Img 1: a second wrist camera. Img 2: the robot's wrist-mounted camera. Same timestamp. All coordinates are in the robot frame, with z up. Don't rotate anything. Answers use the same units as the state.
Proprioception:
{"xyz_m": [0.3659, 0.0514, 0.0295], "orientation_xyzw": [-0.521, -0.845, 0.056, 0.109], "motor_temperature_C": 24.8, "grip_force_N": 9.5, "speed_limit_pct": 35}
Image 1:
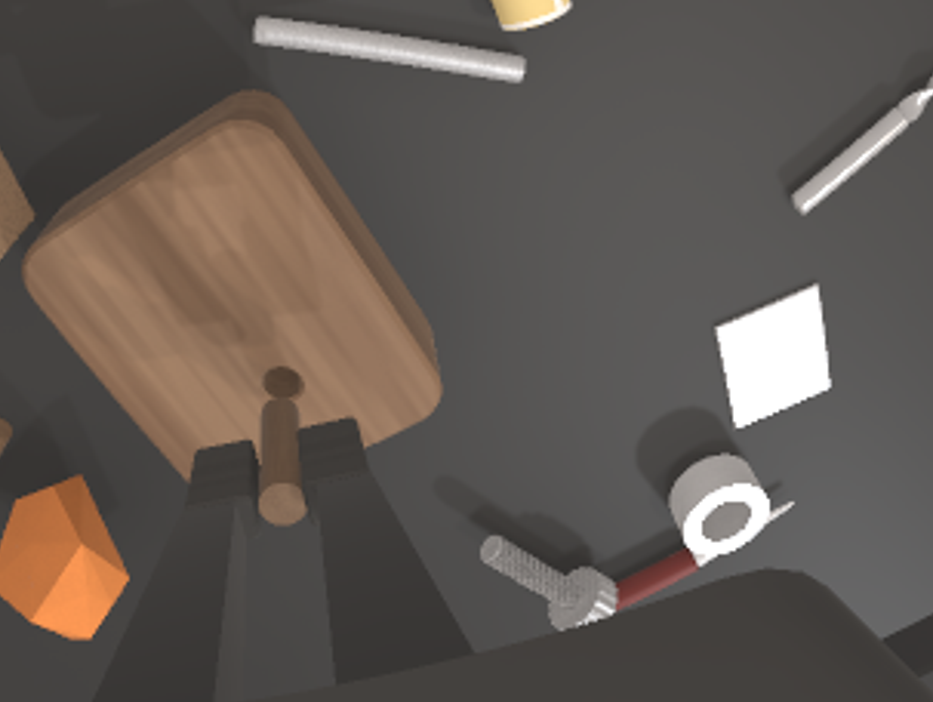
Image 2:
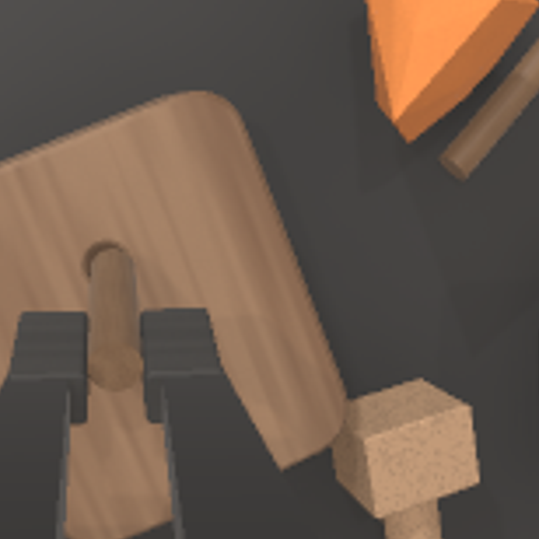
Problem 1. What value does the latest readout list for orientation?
[-0.521, -0.845, 0.056, 0.109]

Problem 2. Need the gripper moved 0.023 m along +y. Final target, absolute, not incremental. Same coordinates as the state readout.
[0.3659, 0.0744, 0.0295]
